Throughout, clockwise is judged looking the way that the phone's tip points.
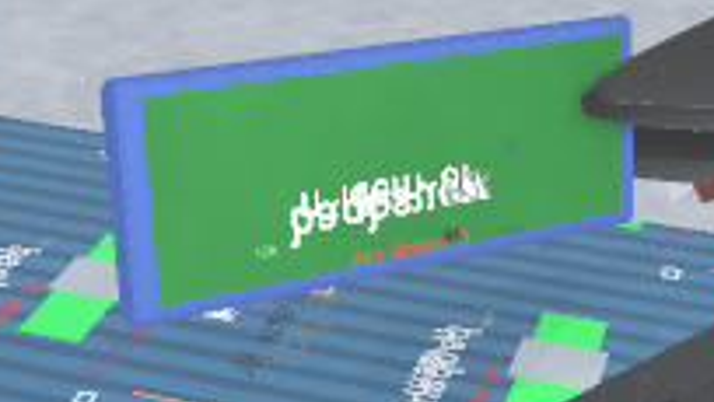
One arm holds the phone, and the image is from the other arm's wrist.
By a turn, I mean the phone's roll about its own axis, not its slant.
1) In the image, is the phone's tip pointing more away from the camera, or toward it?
Toward

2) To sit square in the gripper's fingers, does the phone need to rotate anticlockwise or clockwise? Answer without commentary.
Clockwise
